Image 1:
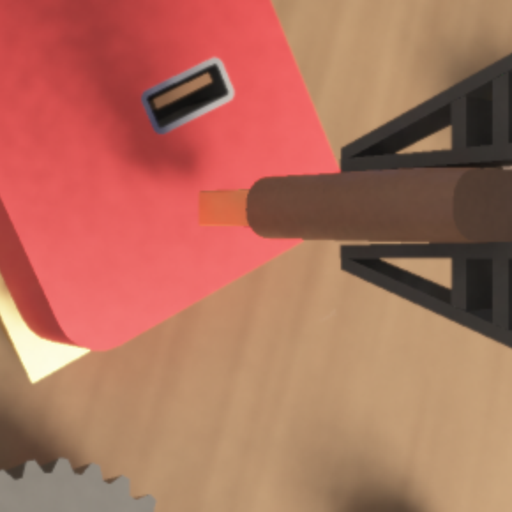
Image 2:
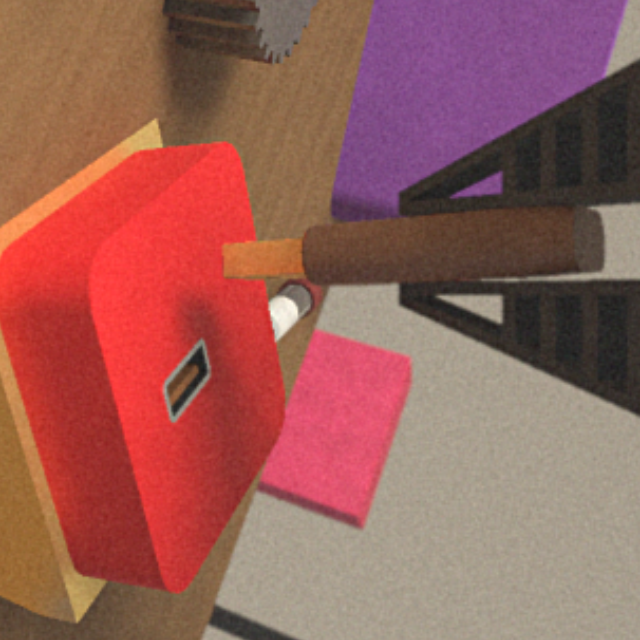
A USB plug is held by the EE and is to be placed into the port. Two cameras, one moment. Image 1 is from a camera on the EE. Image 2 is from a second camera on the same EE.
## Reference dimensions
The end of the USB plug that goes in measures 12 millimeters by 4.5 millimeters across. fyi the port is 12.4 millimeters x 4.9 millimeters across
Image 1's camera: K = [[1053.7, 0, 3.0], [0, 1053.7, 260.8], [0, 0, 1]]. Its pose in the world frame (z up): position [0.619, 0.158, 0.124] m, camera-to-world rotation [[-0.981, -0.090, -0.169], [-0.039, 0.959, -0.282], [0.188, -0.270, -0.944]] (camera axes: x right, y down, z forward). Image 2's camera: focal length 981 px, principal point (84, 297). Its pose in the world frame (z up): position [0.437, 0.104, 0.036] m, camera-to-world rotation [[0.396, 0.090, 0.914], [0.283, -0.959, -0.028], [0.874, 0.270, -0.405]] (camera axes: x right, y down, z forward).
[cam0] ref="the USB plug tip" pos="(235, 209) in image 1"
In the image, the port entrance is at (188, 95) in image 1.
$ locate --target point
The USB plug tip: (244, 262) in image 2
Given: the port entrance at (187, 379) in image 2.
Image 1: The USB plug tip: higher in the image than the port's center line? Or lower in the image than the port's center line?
lower
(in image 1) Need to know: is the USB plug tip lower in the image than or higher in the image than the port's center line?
lower
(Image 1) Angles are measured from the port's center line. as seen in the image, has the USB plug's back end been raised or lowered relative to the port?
it's been lowered.
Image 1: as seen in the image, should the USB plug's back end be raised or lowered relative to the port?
it should be raised.
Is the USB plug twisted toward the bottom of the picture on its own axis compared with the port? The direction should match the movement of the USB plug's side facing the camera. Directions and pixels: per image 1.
no
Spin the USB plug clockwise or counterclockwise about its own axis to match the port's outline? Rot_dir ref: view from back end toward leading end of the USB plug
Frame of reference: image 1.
counterclockwise
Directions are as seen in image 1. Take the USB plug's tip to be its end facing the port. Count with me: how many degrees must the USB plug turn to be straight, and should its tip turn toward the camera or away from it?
5 degrees, away from the camera.
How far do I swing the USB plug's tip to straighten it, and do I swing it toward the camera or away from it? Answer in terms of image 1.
5°, away from the camera
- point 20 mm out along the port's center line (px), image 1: (269, 71)
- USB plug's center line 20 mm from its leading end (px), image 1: (343, 207)
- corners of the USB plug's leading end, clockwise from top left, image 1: (197, 190), (271, 193), (271, 226), (197, 225)
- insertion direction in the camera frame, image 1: [-0.33, 0.00, 0.94]
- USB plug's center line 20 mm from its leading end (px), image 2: (390, 253)
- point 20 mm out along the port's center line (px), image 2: (326, 386)
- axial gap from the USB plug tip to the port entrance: 9.4 mm
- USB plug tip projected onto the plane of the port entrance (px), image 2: (182, 264)
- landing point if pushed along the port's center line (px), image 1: (199, 212)
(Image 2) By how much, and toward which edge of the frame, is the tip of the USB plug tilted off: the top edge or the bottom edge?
2° toward the bottom edge
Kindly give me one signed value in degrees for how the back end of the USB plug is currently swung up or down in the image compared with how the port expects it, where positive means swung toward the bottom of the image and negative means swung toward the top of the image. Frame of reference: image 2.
-2°
